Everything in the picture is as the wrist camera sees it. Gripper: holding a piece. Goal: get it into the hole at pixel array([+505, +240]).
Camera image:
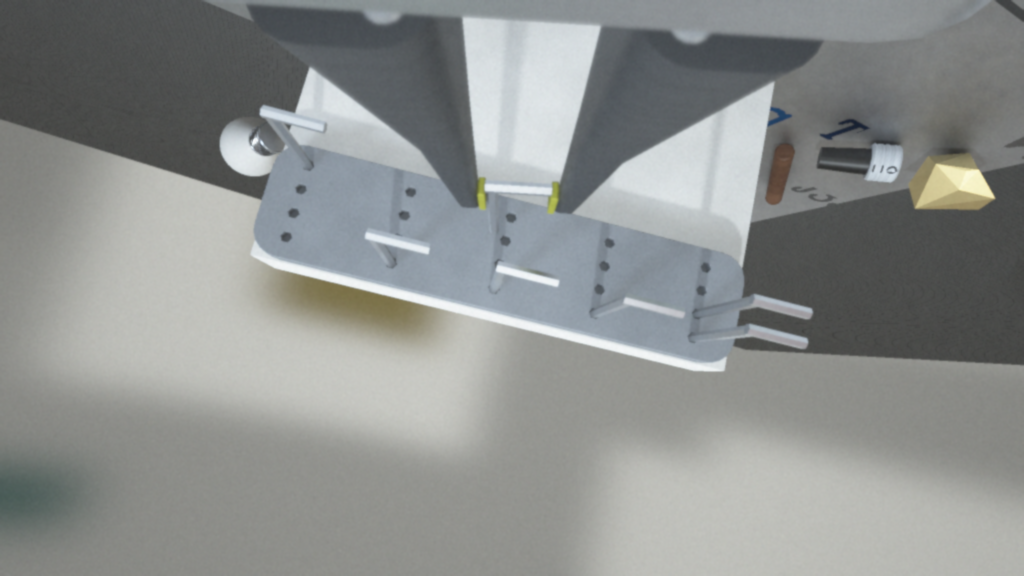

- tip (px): x=494, y=230
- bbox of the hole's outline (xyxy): [500, 235, 511, 246]
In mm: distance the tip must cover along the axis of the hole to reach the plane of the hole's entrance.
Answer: Hard to tell from nearly end-on: probably 0 to 12 mm. A side view would settle it.
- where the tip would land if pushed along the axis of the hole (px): x=493, y=234
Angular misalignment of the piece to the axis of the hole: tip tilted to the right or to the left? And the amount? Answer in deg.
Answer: right, 4°
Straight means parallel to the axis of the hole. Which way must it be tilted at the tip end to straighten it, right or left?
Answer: left
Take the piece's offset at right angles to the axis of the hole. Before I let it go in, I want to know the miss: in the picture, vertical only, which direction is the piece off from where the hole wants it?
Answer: Up
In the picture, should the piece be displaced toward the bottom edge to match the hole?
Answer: Yes
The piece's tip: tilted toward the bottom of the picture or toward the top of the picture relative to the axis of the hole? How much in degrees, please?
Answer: down, 1°
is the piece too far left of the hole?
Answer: yes
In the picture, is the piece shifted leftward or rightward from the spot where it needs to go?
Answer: It's shifted leftward.
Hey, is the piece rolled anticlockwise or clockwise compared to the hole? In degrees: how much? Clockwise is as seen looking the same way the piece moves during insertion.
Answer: anticlockwise, 10°
